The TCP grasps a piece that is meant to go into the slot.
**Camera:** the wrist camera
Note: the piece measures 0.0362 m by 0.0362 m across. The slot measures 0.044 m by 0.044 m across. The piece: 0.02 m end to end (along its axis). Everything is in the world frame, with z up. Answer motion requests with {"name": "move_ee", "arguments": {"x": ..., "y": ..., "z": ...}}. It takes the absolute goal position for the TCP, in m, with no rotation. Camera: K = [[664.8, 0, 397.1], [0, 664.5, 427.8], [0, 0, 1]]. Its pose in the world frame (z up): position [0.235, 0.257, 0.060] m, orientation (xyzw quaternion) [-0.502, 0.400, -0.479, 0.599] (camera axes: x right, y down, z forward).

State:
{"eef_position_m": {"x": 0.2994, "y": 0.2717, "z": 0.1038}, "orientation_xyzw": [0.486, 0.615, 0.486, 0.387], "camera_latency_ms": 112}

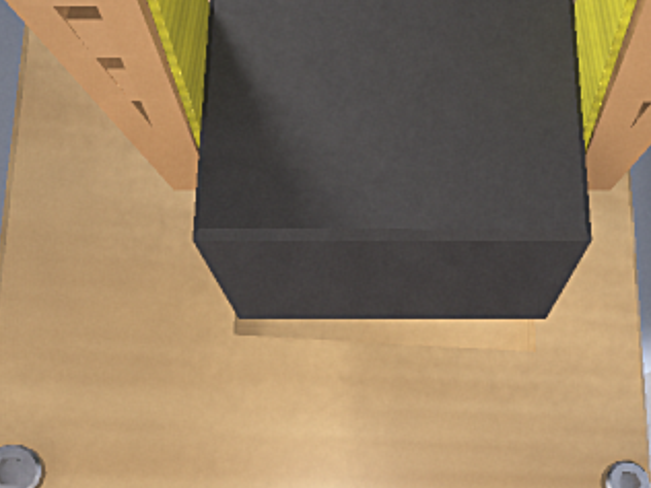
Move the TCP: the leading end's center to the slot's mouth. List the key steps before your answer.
Now at {"x": 0.2994, "y": 0.2717, "z": 0.1038}
Move by {"x": 0.0150, "y": 0.0037, "z": 0.0063}
x: 0.2994 + 0.0150 = 0.3144
y: 0.2717 + 0.0037 = 0.2754
z: 0.1038 + 0.0063 = 0.1101
Answer: {"name": "move_ee", "arguments": {"x": 0.3144, "y": 0.2754, "z": 0.1101}}

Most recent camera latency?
112 ms
